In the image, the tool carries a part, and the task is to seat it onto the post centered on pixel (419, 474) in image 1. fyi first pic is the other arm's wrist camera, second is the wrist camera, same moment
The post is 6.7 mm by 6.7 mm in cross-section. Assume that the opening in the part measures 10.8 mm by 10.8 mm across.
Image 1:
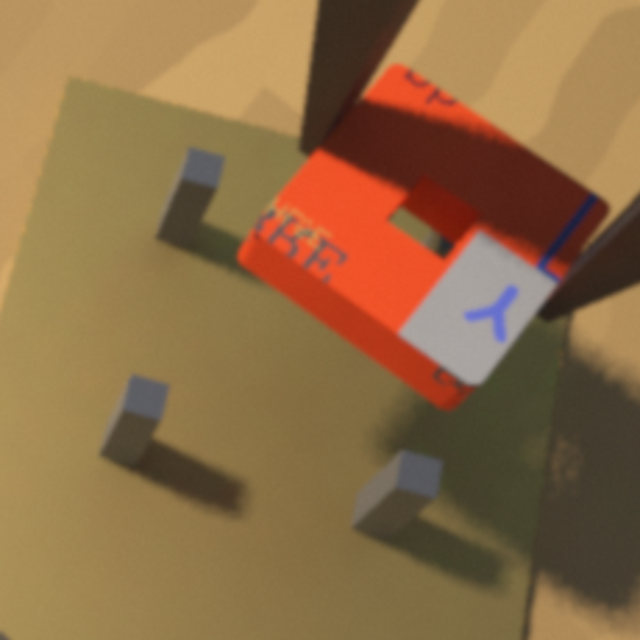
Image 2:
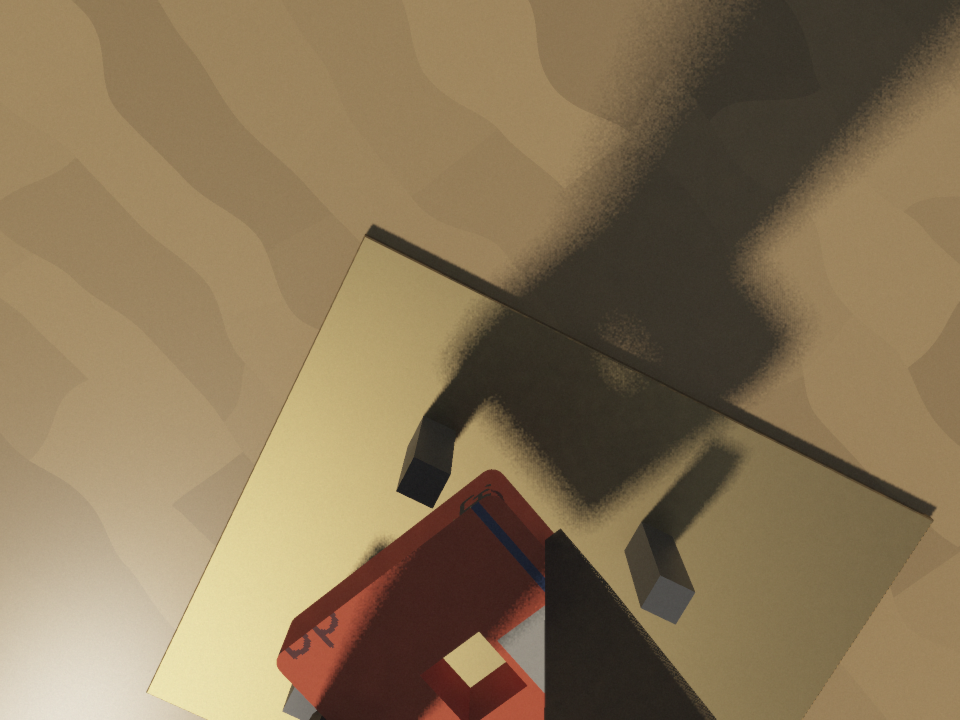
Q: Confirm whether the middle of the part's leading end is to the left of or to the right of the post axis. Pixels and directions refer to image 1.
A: left
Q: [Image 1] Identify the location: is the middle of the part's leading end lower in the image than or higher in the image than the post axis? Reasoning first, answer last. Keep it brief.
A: Leading end at [409, 248], post at [419, 474]
Gap along the axis ≈ 18.1 mm
Pushed straight on, it lands at [372, 297]
Its miss has a component of 178.3 px toward the top of the picture
Scale that way ≈ 5.57 px/mm
Offset = 178.3 / 5.57 = 32.0 mm
Answer: higher
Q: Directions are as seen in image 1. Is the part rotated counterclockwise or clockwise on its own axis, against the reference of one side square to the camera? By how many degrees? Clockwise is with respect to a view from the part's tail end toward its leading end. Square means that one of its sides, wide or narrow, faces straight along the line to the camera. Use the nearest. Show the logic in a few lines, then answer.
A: Across its leading end, its midline runs from [305, 175] to [518, 324]
Square to the camera, that would run from [303, 177] to [520, 322]
So it's rolled about 1° clockwise
Answer: 1° clockwise
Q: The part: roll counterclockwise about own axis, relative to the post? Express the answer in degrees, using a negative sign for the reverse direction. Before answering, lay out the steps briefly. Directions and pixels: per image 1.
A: Across its leading end, its midline runs from [305, 175] to [518, 324]
Matched to the post, that would run from [285, 215] to [536, 282]
So it's rolled about 24° clockwise
Answer: -24
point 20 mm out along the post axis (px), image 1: [466, 431]
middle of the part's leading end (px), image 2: [475, 642]
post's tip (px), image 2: [668, 600]
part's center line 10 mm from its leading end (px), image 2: [473, 678]
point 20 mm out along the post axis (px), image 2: [689, 662]
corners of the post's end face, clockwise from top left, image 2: [660, 575], [695, 592], [675, 624], [640, 608]
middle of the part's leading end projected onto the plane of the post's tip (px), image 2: [477, 588]
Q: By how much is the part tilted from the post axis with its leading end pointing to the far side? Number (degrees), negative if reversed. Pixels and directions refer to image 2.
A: 0
